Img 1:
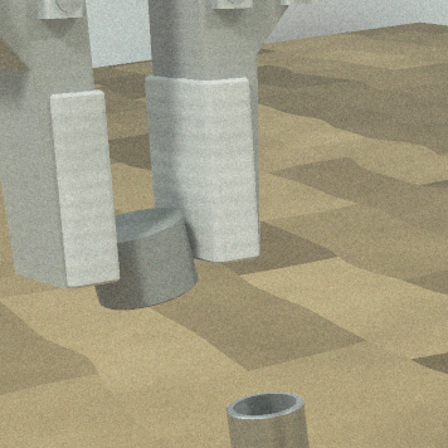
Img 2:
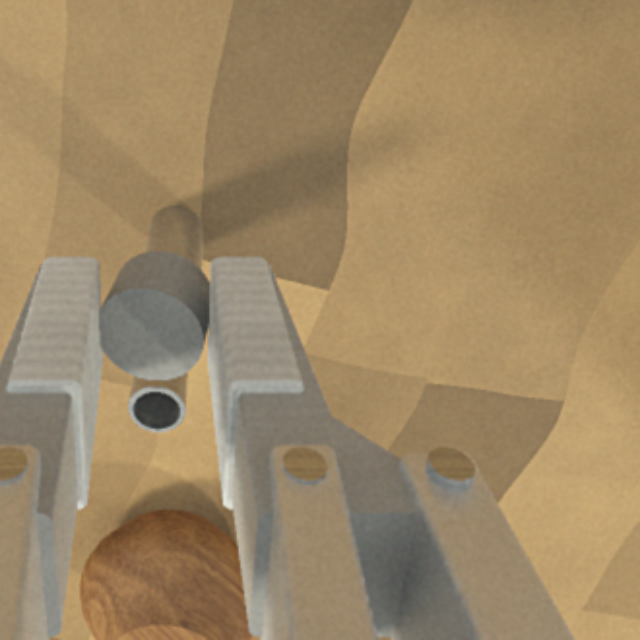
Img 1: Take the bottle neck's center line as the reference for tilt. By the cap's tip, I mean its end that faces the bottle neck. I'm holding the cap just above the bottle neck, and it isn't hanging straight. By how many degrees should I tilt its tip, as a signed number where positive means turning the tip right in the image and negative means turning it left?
-6°
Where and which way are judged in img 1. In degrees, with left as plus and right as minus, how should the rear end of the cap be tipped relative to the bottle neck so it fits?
-6°
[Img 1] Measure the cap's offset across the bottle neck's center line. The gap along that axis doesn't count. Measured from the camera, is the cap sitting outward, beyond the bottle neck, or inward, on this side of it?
Outward
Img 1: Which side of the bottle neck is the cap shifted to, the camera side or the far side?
The far side, 34.1 mm.
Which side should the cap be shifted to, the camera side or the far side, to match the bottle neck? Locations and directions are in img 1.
The camera side, 34.1 mm.
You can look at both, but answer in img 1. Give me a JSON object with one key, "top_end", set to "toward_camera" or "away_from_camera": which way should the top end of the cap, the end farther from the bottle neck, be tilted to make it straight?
{"top_end": "away_from_camera"}
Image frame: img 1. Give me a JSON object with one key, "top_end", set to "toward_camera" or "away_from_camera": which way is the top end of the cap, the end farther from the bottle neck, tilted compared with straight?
{"top_end": "toward_camera"}
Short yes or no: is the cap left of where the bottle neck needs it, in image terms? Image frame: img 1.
Yes
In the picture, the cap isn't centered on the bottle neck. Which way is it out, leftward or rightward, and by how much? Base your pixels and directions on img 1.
Leftward, 16.5 mm
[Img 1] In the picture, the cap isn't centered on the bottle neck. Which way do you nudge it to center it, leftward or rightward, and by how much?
Rightward, 16.5 mm
